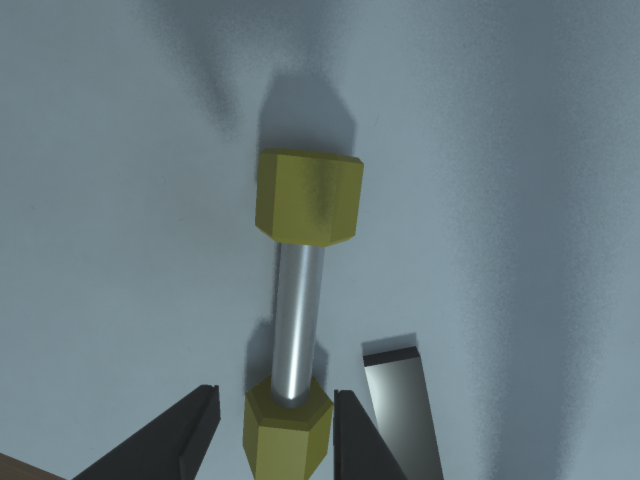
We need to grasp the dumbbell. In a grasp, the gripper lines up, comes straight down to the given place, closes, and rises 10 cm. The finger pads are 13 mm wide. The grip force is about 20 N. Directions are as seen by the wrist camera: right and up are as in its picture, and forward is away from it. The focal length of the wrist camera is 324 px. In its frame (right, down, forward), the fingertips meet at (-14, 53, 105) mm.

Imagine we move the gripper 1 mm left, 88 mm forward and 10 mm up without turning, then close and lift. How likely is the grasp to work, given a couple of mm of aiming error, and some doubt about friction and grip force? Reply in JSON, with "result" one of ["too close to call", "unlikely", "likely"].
{"result": "likely"}

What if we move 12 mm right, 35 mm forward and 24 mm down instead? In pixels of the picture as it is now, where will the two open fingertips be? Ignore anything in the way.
(273, 415) and (358, 418)

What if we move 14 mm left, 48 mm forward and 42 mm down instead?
(220, 440) and (298, 443)

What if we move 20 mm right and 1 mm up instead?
(282, 398) and (396, 403)

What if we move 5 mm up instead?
(220, 386) and (333, 390)

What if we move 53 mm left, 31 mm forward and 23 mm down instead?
(116, 418) and (202, 422)

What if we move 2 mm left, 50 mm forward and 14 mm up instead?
(248, 321) and (325, 323)

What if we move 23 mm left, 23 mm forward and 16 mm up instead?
(179, 334) and (272, 337)
